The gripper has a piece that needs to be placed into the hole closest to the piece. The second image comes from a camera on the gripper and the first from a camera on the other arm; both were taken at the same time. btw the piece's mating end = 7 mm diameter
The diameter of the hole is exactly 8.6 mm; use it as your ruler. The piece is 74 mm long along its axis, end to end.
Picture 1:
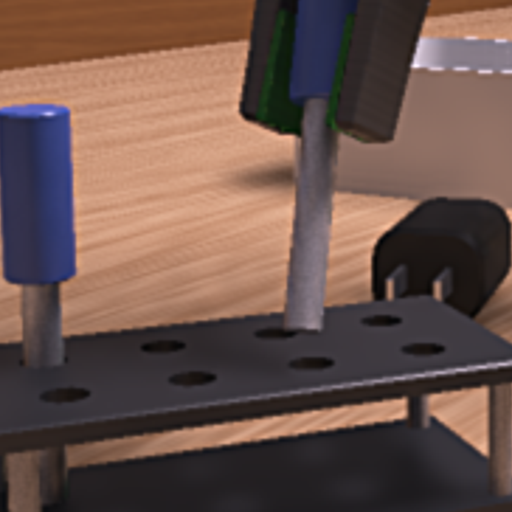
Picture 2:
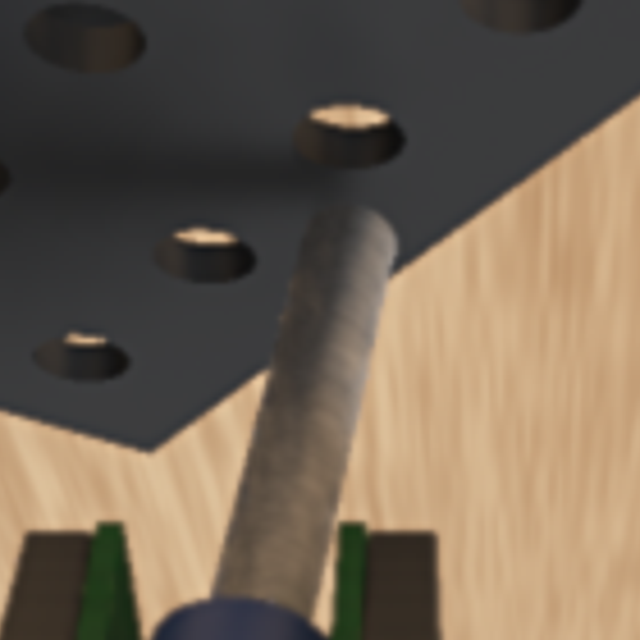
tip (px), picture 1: [301, 331]
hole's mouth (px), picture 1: [311, 363]
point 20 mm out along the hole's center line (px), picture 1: [309, 257]
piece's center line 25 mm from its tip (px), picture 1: [314, 196]
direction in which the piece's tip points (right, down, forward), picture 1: [-0.07, 0.98, -0.20]
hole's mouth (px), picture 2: [349, 139]
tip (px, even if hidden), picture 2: [350, 237]
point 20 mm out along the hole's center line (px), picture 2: [342, 374]
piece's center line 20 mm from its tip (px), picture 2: [307, 418]
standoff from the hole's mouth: 6.8 mm
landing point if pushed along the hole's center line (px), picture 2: [353, 160]
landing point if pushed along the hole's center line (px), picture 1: [302, 367]
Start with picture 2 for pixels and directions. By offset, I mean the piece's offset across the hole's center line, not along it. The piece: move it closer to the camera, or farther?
Closer
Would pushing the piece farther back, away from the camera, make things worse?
Yes
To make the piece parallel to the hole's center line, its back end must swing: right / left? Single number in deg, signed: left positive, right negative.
-8
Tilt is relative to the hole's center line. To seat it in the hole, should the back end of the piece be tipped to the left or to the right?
right
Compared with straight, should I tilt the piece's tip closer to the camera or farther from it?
Closer to the camera.
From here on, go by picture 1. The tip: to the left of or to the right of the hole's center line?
left
